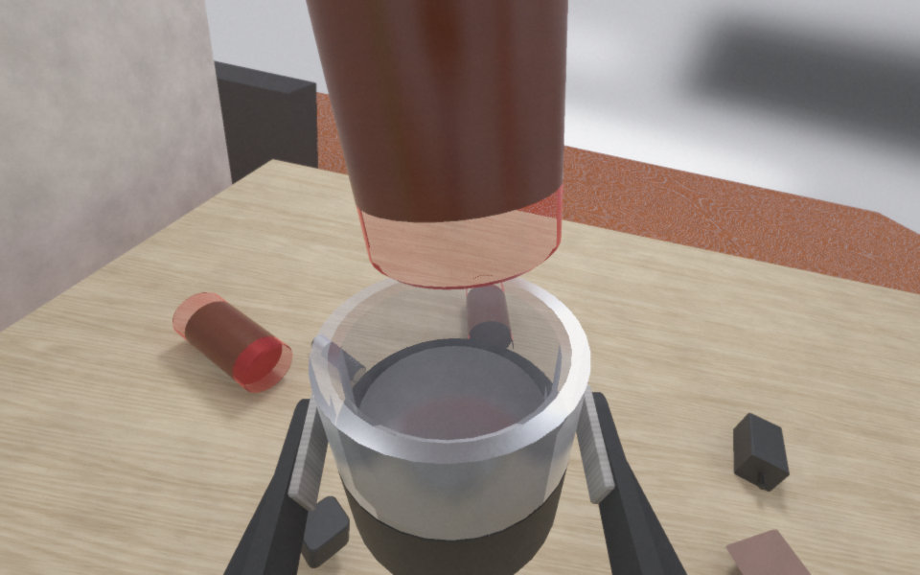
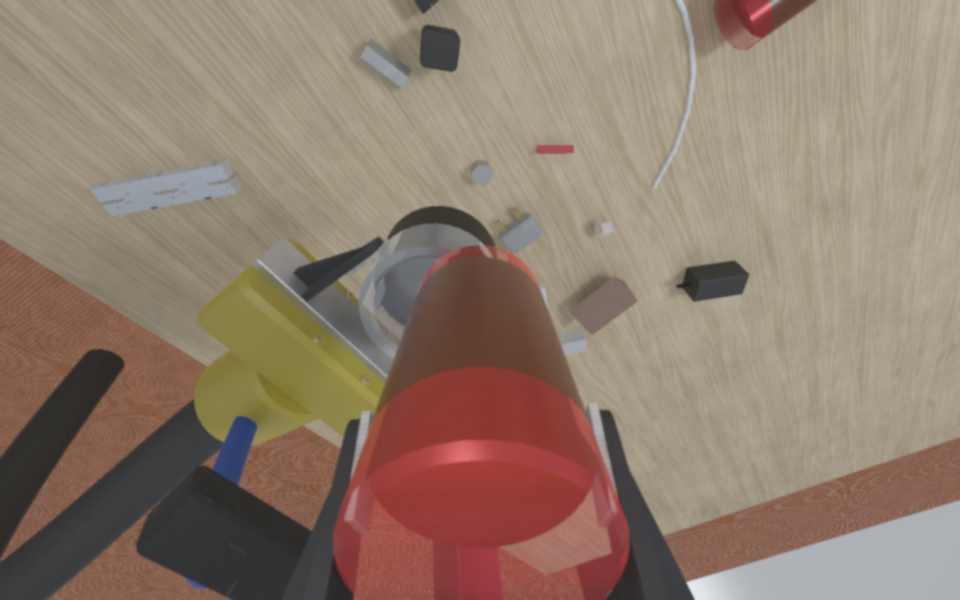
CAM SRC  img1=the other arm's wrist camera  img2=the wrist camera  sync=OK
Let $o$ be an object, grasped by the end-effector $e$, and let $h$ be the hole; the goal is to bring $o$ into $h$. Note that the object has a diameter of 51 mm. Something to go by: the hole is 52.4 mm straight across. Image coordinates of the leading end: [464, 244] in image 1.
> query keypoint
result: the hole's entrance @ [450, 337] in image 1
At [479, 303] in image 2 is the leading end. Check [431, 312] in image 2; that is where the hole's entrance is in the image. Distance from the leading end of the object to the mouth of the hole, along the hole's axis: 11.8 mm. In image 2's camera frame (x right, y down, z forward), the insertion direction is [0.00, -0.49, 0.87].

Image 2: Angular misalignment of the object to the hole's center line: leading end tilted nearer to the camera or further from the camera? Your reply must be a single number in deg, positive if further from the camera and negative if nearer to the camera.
6

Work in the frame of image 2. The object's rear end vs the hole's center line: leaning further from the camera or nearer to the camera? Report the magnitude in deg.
Nearer, 6 deg

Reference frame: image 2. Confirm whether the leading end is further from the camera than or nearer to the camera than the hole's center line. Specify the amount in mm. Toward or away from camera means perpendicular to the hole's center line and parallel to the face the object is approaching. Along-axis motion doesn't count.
Nearer, 13.9 mm

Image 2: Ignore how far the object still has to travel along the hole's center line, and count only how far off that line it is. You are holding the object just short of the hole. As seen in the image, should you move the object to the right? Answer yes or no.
No

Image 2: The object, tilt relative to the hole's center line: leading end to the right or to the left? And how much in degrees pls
Right, 1 deg

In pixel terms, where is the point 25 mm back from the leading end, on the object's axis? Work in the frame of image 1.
[454, 149]

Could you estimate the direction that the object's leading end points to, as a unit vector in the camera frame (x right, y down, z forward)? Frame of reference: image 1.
[0.10, 0.85, 0.51]

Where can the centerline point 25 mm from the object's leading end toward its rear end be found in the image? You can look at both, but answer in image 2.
[479, 331]

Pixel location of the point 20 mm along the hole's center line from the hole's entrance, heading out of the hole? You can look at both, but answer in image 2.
[426, 338]

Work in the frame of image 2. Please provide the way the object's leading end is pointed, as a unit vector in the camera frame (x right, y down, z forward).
[0.00, -0.39, 0.92]

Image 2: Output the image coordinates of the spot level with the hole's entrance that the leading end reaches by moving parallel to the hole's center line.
[479, 290]

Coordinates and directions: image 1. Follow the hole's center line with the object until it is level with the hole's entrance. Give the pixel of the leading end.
[464, 280]

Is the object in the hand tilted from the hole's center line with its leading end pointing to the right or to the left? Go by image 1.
Right

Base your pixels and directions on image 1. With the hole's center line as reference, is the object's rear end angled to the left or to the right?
Left
